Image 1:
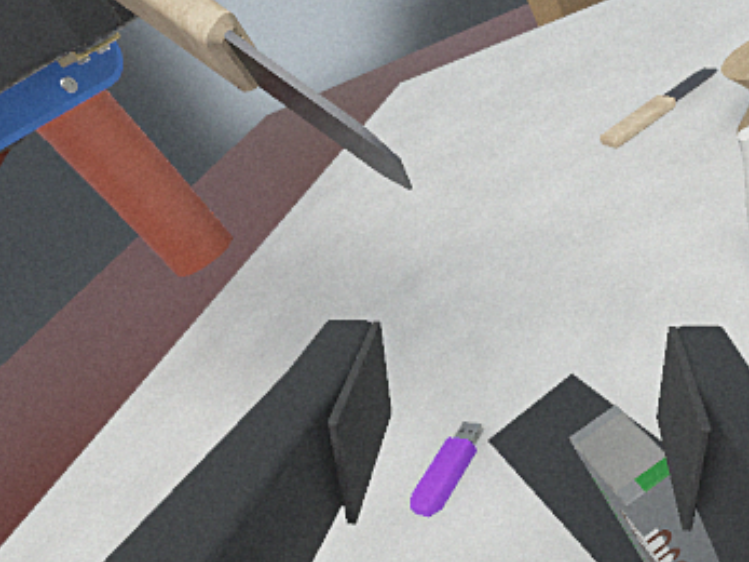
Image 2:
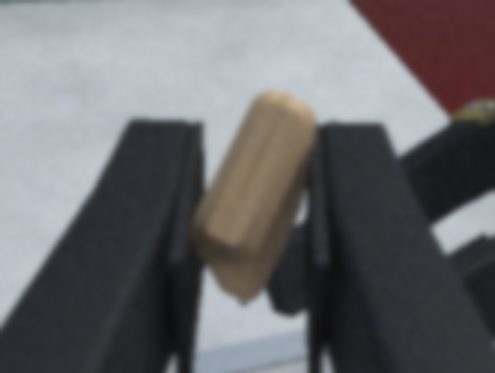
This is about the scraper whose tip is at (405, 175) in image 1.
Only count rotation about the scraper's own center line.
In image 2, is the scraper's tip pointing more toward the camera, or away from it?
Away
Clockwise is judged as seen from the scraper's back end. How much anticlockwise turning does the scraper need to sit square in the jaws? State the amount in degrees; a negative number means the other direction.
24
